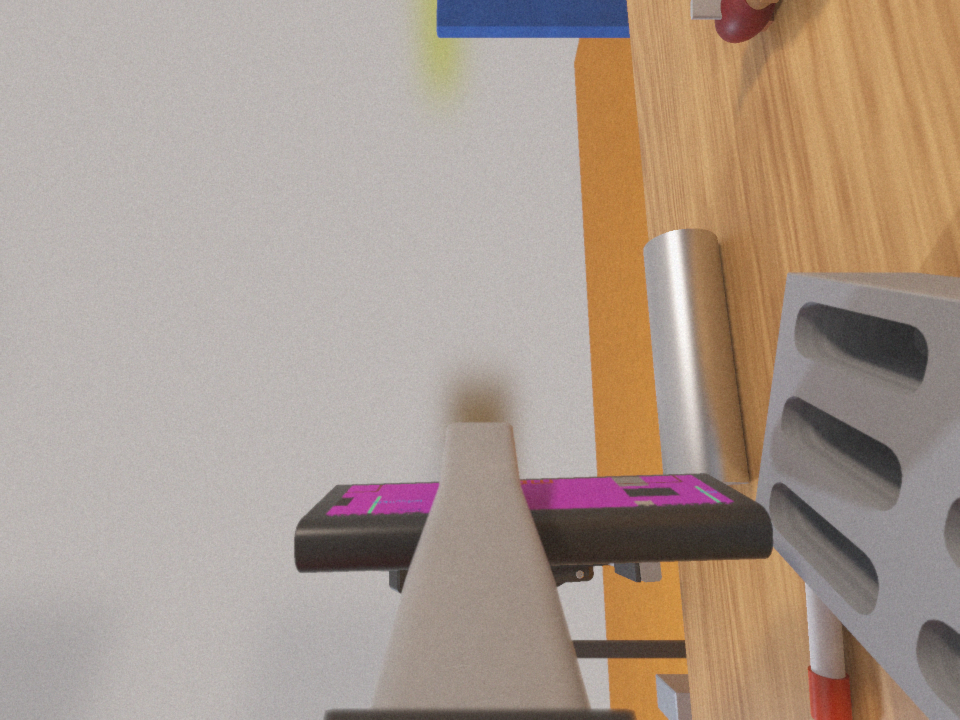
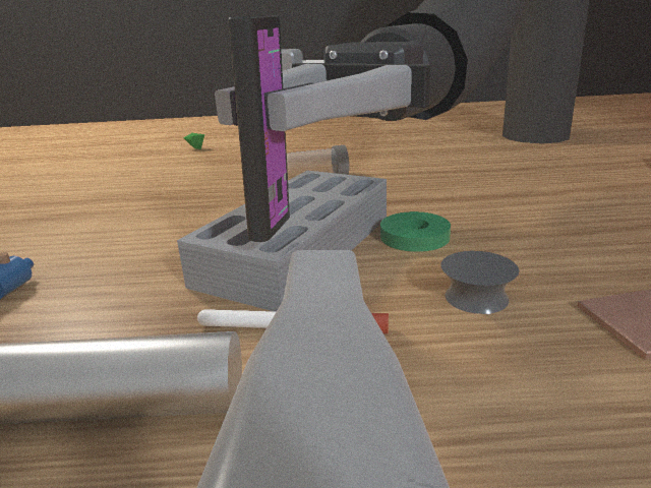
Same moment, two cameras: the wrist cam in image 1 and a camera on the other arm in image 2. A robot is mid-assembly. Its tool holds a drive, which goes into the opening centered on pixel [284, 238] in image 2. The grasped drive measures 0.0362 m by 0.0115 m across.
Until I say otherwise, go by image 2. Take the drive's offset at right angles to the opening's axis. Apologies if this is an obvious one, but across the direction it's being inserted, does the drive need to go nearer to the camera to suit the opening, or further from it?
further

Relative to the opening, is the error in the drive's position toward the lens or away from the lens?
Toward the lens

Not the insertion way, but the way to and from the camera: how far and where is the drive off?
11.1 mm too close to the camera

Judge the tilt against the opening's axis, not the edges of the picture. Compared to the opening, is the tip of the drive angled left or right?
Left.

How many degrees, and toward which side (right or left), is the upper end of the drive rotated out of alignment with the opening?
2° to the right

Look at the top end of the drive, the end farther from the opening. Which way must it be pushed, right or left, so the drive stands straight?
Left

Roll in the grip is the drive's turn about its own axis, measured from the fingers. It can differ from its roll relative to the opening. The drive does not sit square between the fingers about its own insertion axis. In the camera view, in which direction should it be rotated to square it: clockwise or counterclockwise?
Clockwise

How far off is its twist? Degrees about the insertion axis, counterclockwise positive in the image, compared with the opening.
+13

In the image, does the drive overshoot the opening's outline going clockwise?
No.

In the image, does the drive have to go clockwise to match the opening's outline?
Yes.

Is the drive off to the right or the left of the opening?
It's off to the left.
